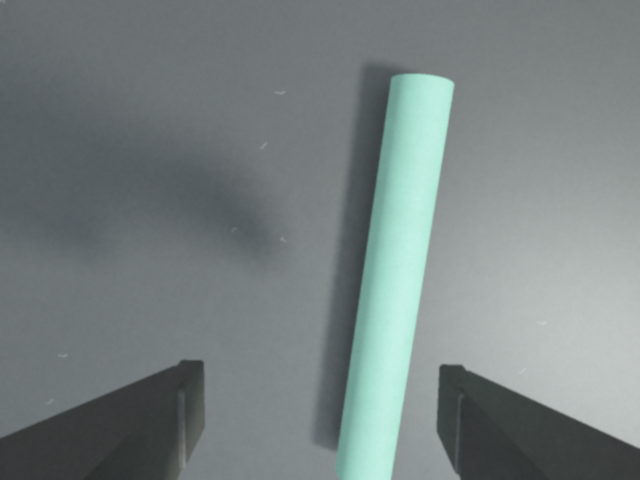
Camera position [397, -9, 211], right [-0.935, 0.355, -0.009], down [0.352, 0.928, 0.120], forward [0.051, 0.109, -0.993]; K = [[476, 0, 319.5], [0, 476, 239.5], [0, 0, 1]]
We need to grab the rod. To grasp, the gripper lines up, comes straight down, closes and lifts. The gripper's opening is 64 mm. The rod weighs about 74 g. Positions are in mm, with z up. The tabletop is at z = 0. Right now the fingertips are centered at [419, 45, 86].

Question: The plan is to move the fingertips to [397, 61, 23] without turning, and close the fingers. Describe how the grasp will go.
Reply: It slips out of the fingers as they lift.

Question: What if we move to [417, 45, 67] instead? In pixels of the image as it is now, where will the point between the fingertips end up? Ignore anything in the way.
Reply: [327, 367]

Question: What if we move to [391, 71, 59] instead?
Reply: [424, 401]

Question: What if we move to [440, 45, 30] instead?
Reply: [270, 351]

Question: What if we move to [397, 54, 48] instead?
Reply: [387, 351]

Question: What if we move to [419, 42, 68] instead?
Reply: [317, 362]

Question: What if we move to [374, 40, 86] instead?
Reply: [467, 323]

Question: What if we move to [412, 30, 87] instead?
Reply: [322, 340]
